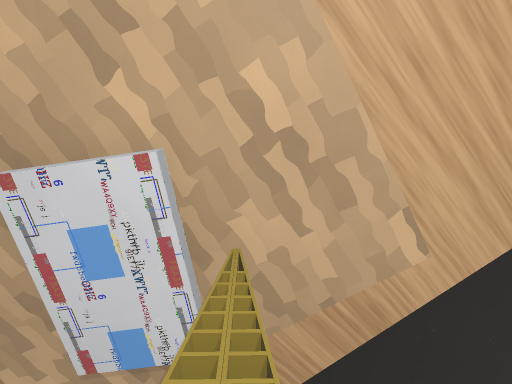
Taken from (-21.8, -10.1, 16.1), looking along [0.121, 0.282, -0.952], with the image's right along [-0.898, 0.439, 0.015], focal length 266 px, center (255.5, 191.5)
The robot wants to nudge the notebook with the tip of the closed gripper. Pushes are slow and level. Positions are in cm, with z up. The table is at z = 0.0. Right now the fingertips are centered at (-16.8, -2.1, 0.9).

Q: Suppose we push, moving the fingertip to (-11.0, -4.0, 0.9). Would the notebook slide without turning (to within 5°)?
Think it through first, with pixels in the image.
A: The push goes from (236, 258) to (144, 270).
In the image, it goes mostly left.
The center of mass is at (116, 273).
The push's line passes through the center of mass.
Pushing left, through the center of mass, slides it with almost no turn.
Answer: Yes
